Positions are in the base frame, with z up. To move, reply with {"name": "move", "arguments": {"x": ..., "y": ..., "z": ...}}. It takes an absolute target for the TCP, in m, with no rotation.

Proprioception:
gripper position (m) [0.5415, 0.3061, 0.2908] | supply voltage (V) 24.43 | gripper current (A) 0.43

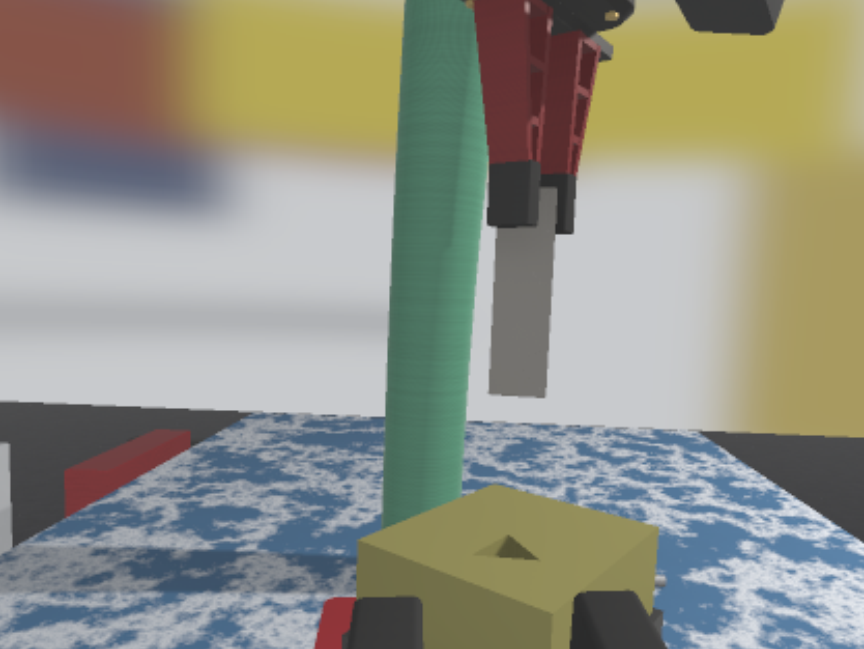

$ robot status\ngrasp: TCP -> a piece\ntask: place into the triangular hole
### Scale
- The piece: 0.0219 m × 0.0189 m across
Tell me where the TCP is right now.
[0.5415, 0.3061, 0.2908]
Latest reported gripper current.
0.43 A
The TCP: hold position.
{"name": "move", "arguments": {"x": 0.5415, "y": 0.3061, "z": 0.2908}}
